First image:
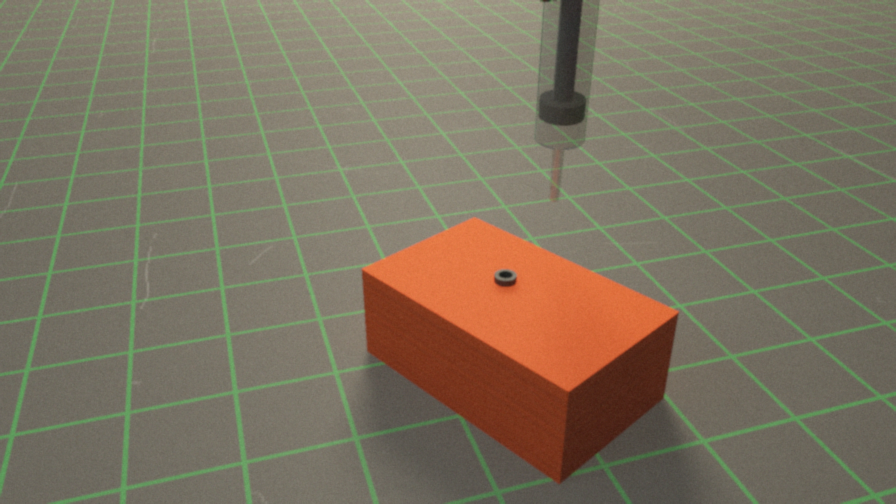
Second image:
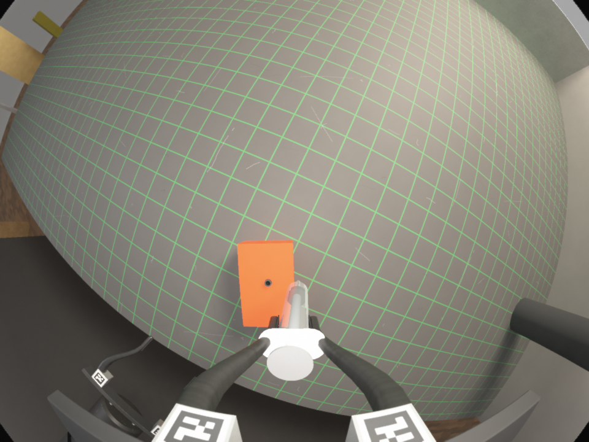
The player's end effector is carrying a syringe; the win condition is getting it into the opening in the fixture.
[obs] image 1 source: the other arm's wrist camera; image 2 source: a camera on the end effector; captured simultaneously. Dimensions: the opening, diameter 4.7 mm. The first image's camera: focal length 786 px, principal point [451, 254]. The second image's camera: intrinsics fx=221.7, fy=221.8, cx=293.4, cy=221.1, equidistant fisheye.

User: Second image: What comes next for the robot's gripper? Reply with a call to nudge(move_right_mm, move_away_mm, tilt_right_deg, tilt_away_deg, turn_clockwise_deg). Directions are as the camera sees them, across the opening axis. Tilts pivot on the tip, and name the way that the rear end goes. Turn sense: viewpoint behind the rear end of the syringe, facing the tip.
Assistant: nudge(-27.5, 11.1, 2, -4, 0)
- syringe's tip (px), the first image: [554, 199]
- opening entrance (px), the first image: [505, 274]
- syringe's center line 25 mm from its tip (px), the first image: [559, 132]
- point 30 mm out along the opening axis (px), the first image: [509, 190]
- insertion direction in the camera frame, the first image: [0.00, 0.87, 0.50]
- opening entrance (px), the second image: [267, 283]
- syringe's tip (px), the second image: [298, 281]
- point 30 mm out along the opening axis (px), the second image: [263, 292]
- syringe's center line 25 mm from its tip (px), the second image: [297, 292]
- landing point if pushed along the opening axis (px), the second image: [297, 277]
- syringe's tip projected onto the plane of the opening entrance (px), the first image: [551, 238]
